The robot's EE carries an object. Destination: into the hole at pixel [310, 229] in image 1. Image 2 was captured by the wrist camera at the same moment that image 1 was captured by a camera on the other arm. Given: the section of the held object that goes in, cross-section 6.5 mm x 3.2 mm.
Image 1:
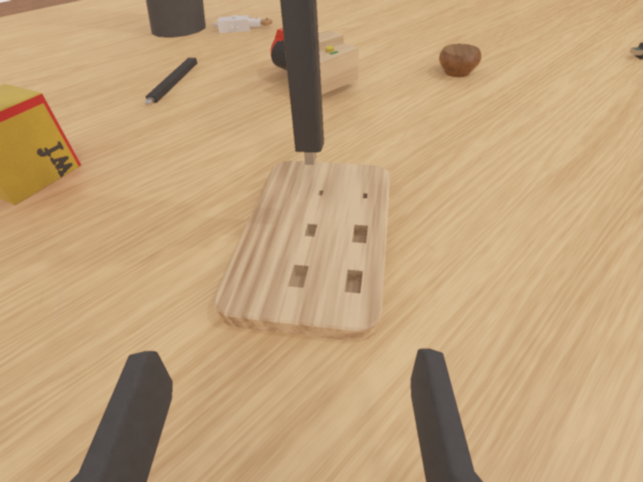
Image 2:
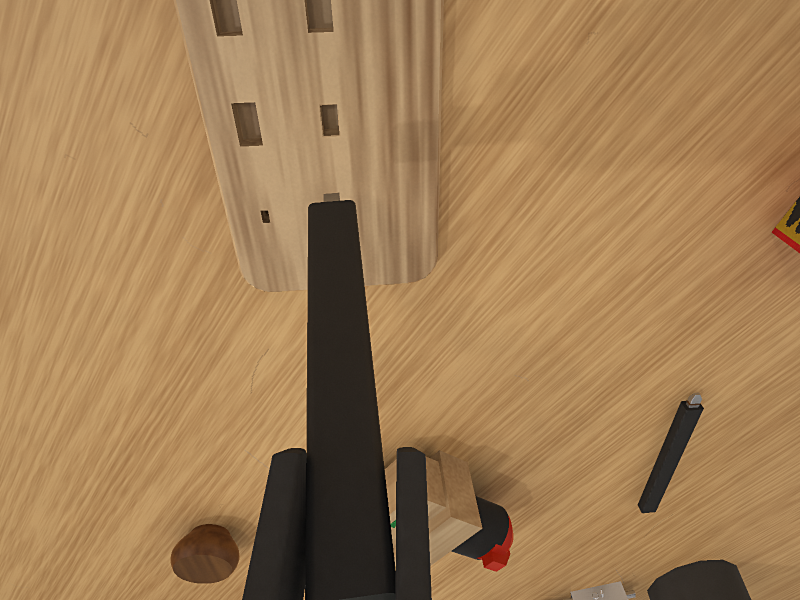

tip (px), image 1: (311, 161)
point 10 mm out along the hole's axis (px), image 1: (309, 209)
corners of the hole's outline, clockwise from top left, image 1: (307, 223), (317, 224), (314, 236), (304, 235)
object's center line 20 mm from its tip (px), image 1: (306, 105)
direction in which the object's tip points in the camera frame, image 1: [0.05, 0.81, 0.59]
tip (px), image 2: (333, 206)
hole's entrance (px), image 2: (329, 120)
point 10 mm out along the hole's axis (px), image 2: (328, 135)
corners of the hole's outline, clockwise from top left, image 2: (319, 105), (336, 104), (339, 135), (323, 136)
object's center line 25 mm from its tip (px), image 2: (337, 287)
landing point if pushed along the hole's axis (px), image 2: (334, 161)
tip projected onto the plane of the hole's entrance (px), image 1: (314, 213)

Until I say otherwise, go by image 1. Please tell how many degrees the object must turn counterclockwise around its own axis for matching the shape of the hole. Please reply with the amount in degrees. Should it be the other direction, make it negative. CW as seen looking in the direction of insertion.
-1

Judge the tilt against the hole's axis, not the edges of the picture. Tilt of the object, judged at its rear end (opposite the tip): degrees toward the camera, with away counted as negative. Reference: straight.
-8°

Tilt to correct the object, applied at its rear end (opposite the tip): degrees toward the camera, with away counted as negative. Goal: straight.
8°

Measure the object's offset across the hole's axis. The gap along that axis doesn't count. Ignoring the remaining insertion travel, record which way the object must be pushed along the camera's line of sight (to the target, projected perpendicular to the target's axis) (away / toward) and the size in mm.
Toward, 9.6 mm

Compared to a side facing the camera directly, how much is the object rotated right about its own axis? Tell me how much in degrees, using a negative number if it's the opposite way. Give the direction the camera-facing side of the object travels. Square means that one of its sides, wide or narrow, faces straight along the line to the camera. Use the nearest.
-12

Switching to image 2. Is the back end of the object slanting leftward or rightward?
It slants rightward.

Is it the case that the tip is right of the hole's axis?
yes

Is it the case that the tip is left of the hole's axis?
no

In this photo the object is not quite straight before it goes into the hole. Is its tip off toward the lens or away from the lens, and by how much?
Toward the lens, 7°

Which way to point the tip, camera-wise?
Away from the camera.
